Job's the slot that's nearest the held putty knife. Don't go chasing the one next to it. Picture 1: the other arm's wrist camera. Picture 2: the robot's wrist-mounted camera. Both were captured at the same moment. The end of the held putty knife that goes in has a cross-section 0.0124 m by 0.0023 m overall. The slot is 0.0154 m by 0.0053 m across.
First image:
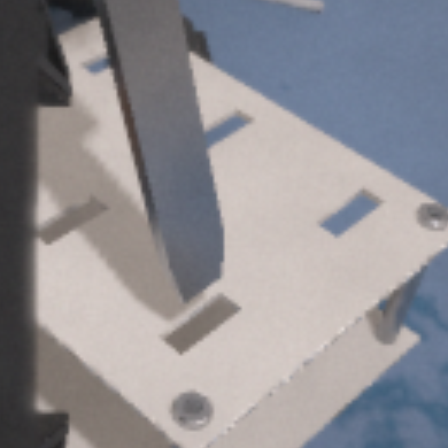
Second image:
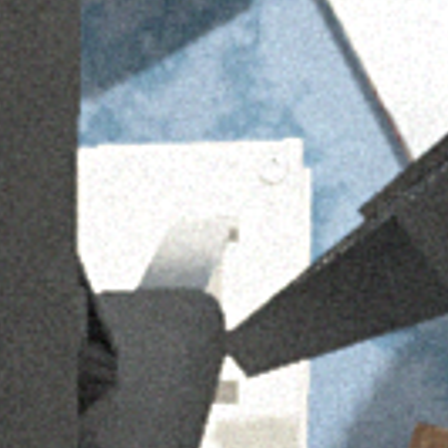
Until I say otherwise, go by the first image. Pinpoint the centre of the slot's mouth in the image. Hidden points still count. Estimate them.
[201, 322]
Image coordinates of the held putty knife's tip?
[201, 289]
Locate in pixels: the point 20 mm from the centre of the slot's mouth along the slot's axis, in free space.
[214, 238]
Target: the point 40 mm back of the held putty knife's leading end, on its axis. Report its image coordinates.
[148, 50]
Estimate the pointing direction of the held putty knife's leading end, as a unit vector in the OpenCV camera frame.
[0.22, 0.82, 0.53]
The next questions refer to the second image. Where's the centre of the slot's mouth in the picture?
[202, 229]
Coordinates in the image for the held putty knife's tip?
[203, 224]
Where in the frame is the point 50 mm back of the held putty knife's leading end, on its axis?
[164, 310]
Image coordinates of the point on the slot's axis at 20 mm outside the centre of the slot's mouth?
[187, 218]
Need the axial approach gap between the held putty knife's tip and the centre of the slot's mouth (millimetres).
9.5 mm
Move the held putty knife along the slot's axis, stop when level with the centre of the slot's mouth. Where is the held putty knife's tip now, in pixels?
[209, 229]
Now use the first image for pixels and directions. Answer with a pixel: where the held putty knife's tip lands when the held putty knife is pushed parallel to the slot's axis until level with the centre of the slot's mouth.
[195, 327]
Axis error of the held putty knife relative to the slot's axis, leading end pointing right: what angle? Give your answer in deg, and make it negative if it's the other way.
18
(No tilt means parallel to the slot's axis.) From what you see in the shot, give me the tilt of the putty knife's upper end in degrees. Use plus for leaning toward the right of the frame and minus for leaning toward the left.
-18°
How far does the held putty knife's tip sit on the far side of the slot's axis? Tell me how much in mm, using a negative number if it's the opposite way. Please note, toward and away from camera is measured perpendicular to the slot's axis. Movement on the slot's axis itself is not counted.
-1.2
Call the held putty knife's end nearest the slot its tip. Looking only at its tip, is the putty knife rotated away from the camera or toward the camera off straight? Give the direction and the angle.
Toward the camera, 13°
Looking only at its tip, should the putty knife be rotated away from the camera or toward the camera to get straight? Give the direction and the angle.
Away from the camera, 13°
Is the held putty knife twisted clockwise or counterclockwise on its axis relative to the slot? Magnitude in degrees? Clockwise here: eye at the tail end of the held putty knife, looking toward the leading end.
0 degrees
